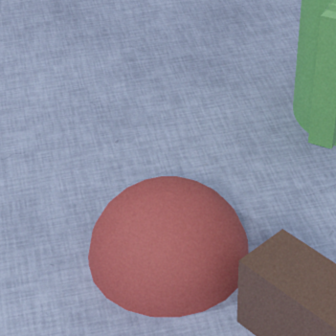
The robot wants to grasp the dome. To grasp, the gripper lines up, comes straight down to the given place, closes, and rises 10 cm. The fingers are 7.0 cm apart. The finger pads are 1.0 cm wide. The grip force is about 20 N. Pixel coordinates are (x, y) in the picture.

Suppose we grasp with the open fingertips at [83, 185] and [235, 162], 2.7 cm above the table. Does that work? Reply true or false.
false
